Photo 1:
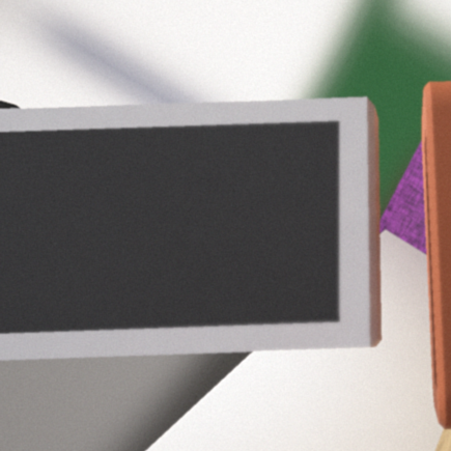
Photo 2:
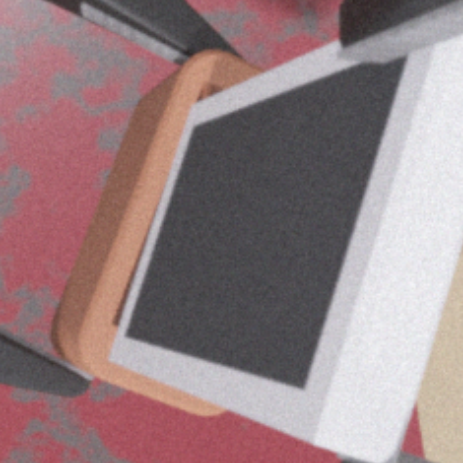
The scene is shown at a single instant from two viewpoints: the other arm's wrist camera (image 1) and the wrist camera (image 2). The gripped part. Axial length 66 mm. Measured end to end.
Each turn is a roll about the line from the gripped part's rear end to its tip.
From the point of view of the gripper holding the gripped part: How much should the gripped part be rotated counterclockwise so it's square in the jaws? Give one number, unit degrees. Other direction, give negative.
+19
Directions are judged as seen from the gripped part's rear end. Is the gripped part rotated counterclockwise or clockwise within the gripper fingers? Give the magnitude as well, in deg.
clockwise, 19°
